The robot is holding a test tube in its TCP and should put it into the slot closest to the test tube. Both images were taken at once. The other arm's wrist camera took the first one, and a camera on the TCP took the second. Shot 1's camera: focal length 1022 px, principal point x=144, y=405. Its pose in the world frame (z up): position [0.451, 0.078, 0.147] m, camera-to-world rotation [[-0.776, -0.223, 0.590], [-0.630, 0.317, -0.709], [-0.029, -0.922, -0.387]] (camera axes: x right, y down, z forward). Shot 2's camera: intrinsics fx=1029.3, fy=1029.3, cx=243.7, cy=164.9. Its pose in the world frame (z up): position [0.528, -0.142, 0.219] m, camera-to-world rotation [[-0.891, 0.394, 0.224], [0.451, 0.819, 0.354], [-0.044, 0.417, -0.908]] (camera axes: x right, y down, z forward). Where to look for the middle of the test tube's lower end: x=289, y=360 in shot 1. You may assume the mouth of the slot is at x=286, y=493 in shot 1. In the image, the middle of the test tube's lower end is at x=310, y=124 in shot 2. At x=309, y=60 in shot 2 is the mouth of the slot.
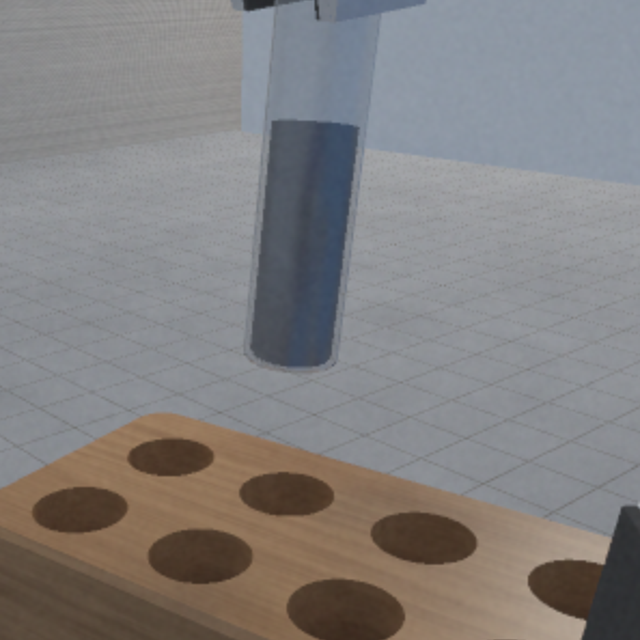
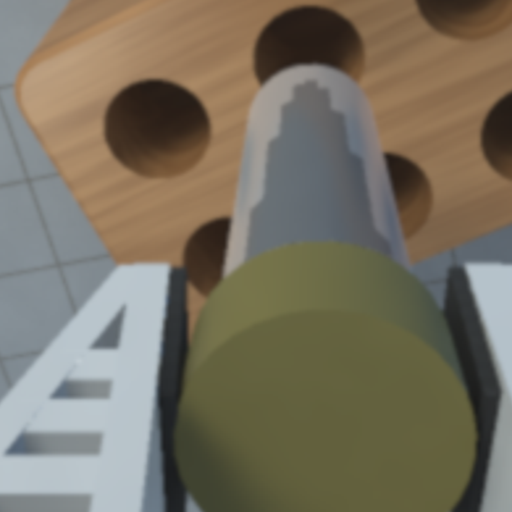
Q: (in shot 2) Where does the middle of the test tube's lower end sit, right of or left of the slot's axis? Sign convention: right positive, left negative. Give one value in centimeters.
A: -0.02
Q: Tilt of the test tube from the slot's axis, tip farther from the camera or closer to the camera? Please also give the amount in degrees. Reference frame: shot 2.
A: Farther, 5°
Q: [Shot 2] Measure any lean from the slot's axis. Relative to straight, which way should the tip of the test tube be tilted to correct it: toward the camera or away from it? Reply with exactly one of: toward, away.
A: toward
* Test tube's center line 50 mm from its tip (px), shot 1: x=318, y=99
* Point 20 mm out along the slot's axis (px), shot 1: x=288, y=406
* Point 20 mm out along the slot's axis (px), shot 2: x=310, y=100
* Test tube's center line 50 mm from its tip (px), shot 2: x=316, y=263
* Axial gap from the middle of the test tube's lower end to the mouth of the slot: 2.99 cm
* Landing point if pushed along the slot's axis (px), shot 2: x=308, y=60
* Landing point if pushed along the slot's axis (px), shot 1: x=285, y=493
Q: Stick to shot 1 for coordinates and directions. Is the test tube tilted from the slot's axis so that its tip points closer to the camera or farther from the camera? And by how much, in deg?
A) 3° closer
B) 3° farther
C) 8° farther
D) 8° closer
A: A
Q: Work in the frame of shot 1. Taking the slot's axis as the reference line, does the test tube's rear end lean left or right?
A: Right
